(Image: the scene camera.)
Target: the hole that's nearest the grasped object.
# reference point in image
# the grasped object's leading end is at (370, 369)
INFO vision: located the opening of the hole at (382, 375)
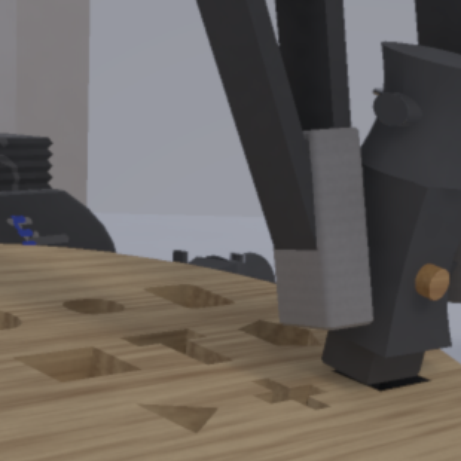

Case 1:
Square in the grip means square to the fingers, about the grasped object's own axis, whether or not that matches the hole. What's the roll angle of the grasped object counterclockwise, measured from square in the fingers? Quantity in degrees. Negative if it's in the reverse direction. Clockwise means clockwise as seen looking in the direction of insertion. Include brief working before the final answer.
Across its tip, its midline runs from (348, 358) to (392, 380)
Square in the fingers, that would run from (353, 358) to (386, 380)
So it's rolled about 15° counterclockwise
Final answer: 15
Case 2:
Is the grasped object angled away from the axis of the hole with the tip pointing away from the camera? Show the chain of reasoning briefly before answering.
If it were straight, the grasped object would be seen about 73° from end-on
It's seen about 72° from end-on
Its back end leans 73 - 72 = 1° toward the camera, so its tip points away from the camera
Final answer: Yes
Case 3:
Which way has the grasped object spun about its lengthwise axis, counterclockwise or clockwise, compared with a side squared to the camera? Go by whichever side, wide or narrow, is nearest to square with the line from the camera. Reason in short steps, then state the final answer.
Across its tip, its midline runs from (348, 358) to (392, 380)
Square to the camera, that would run from (341, 362) to (398, 376)
So it's rolled about 35° clockwise
Final answer: Clockwise
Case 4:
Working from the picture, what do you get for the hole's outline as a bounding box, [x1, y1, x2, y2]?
[330, 360, 432, 391]
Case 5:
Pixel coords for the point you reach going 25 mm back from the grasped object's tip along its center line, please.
(406, 224)
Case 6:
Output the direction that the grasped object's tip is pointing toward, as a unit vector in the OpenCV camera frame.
[-0.22, 0.90, 0.37]
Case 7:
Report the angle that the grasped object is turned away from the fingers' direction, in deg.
20
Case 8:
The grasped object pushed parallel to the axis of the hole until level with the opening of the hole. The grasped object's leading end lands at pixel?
(368, 376)
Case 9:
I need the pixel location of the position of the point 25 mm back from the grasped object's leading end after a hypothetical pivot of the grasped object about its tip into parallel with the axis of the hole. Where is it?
(398, 222)
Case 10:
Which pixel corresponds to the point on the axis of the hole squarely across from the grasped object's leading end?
(383, 368)
